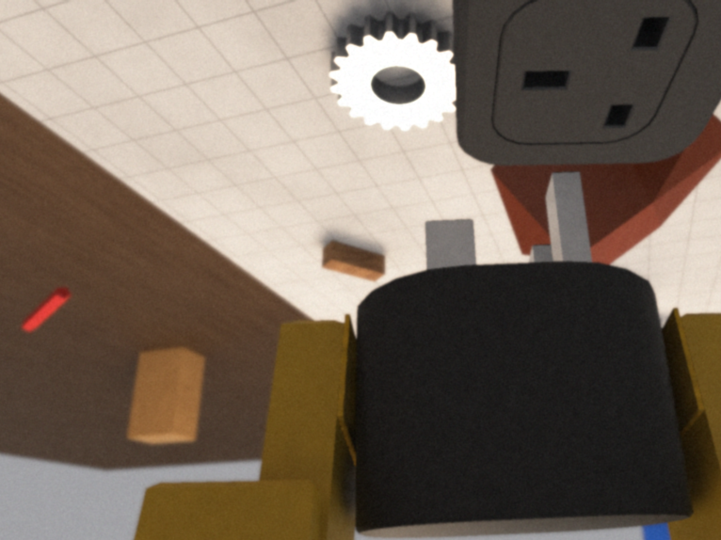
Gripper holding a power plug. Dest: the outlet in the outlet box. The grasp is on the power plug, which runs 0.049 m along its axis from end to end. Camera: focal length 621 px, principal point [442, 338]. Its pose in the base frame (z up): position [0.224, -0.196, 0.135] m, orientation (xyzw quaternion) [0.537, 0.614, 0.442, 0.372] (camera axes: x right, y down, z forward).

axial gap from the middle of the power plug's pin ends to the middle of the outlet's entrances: 34.5 mm

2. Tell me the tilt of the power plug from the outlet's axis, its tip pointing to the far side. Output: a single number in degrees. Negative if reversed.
0
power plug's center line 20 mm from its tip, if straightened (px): [499, 334]

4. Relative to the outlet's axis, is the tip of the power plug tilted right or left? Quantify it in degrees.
2 degrees left

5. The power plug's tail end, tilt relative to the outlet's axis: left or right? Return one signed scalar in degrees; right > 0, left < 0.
2

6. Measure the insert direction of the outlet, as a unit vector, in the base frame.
[0.00, 0.00, -1.00]

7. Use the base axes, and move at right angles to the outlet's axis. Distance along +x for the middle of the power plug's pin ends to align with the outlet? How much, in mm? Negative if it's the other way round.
2.8

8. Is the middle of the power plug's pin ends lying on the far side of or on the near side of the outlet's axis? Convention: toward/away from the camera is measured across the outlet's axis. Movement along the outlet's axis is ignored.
near side

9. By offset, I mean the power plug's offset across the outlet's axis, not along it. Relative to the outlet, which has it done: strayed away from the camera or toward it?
toward

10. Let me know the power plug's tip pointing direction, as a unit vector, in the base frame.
[0.02, -0.02, -1.00]
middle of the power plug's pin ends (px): [493, 222]

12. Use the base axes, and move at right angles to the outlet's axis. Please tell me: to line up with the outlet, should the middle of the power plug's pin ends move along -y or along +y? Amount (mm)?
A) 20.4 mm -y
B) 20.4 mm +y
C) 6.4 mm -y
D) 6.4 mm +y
B
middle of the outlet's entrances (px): [584, 79]

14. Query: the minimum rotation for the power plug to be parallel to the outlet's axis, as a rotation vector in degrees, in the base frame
[1, 1, 0]
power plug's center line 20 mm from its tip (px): [502, 334]
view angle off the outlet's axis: 49 degrees
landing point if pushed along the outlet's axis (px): [485, 59]

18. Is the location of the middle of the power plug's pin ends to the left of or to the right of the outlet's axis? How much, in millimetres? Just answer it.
18.2 mm left

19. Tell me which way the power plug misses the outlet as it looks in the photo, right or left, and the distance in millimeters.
Left, 18.2 millimeters
